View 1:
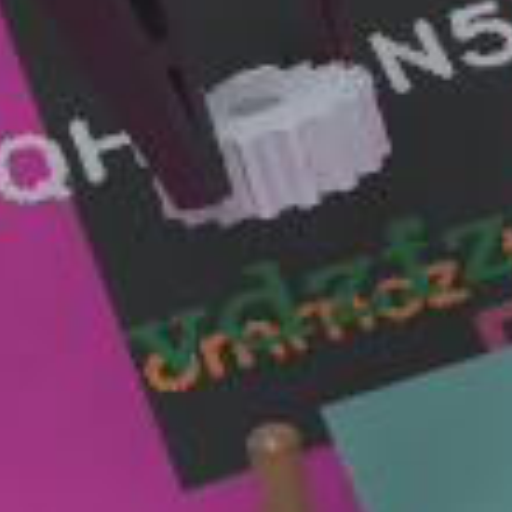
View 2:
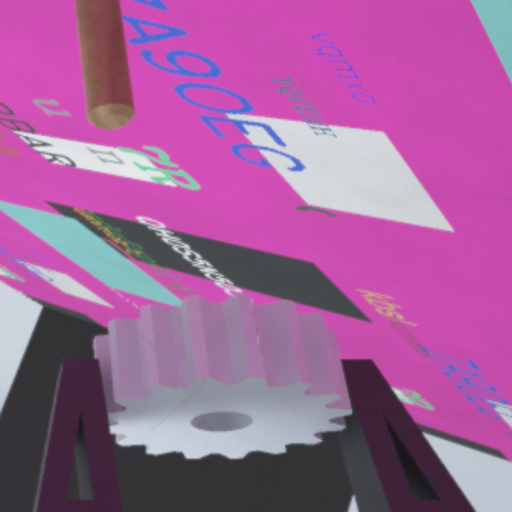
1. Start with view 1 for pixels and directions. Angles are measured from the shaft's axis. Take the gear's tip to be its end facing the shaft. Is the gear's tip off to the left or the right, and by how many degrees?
The right, 6.9°

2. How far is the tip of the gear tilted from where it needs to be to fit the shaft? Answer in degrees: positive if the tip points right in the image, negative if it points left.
+6.9°

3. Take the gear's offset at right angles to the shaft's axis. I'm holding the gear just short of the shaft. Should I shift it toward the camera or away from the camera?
I should shift it toward the camera.

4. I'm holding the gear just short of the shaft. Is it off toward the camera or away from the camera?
It's off away from the camera.

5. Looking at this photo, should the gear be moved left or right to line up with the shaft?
It should be moved left.

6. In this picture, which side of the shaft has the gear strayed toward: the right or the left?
It has strayed toward the right.

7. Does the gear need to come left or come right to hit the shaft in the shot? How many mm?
Left, 5.2 mm
